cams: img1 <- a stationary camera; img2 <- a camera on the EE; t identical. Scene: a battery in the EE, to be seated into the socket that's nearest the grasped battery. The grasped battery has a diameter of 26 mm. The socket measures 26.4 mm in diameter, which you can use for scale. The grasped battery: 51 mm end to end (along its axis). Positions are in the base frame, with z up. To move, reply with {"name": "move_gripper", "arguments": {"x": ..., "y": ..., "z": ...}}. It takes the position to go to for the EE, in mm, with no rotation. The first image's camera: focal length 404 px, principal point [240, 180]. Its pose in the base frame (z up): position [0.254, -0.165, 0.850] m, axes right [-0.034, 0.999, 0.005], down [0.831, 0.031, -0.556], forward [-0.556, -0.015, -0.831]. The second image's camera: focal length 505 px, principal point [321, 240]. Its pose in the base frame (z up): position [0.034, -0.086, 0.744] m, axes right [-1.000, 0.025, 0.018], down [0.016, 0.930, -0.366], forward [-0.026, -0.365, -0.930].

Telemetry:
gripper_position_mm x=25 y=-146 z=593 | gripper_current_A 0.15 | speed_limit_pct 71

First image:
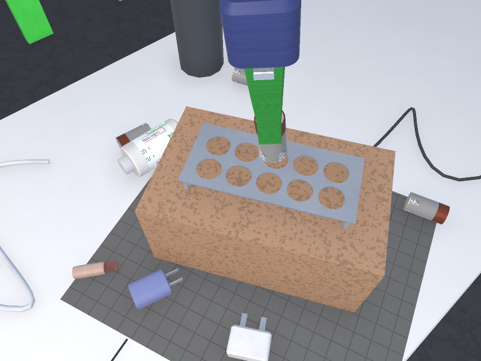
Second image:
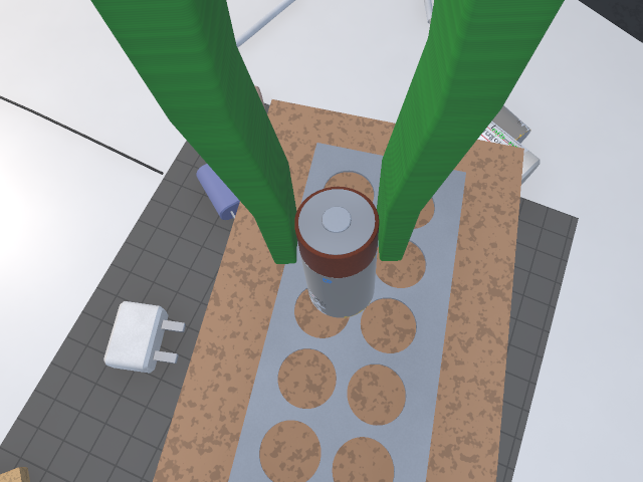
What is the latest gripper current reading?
0.15 A
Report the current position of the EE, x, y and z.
x=25 y=-146 z=593
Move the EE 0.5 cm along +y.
{"name": "move_gripper", "arguments": {"x": 25, "y": -141, "z": 593}}
